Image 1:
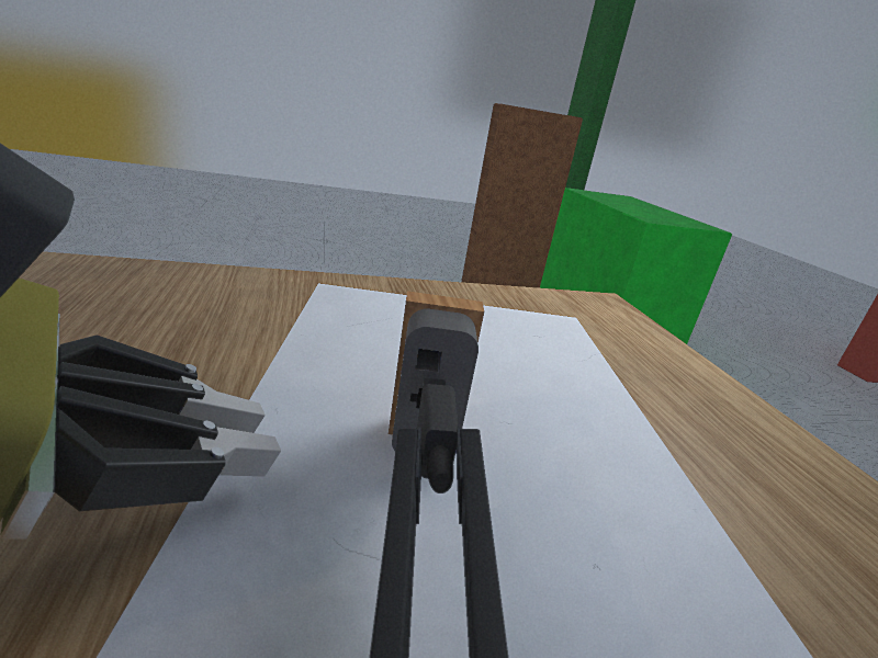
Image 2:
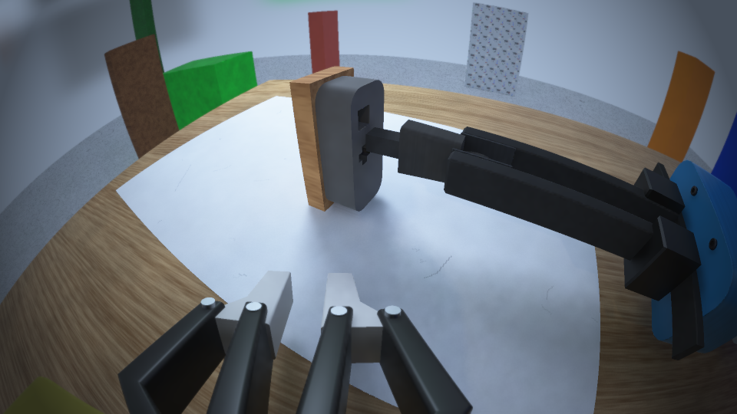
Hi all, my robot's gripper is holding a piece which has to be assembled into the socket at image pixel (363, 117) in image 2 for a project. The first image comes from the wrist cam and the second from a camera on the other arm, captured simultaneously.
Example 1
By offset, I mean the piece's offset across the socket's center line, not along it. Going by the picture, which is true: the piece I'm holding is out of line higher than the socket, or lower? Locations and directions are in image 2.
lower
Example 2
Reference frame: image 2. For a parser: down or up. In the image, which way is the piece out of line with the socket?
down
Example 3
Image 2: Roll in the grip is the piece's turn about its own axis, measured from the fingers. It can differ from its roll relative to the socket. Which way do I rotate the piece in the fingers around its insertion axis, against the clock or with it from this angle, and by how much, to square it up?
Against the clock, 7.9°
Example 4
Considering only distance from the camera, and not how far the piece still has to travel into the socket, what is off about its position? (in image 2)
It is too far from the camera
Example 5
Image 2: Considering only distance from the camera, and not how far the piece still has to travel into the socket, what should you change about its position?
Move it closer to the camera
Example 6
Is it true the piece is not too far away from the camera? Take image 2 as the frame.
No
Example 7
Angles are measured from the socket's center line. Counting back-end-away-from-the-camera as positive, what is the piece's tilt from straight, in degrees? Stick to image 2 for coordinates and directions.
2.7 degrees
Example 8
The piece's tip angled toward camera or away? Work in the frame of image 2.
toward
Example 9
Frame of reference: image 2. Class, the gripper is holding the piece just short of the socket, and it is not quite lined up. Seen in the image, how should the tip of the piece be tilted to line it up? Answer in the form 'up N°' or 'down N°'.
up 1.5°
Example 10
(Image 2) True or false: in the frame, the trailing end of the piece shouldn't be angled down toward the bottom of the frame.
False
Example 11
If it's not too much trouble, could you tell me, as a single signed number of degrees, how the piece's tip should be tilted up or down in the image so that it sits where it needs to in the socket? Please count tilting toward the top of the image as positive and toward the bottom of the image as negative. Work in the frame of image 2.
+1.5°
